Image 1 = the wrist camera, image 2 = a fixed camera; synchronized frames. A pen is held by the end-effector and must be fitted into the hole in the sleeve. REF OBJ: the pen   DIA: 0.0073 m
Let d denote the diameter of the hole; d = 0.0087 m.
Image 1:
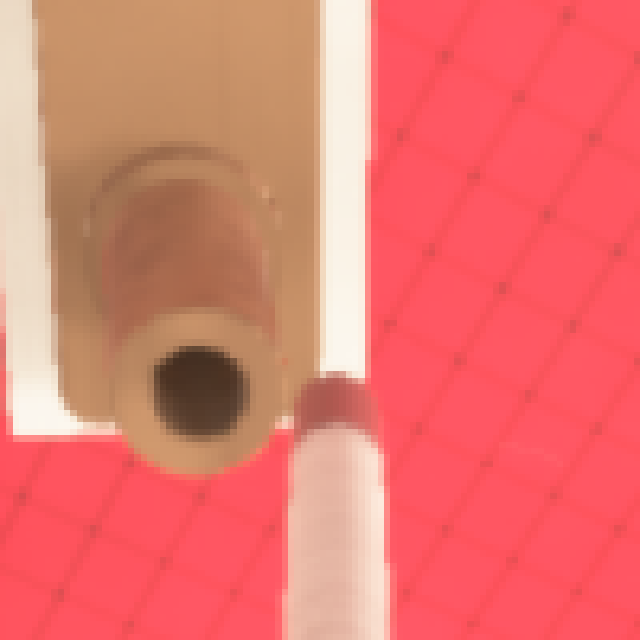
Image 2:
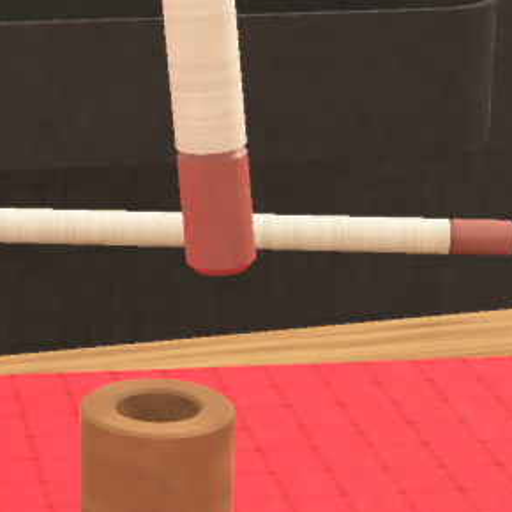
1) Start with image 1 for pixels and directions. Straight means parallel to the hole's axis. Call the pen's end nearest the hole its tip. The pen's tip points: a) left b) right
b
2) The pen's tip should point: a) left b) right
a
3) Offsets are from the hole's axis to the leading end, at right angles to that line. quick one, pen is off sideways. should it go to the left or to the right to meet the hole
to the left
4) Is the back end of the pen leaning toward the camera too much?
Yes
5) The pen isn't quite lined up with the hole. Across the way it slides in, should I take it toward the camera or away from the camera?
away
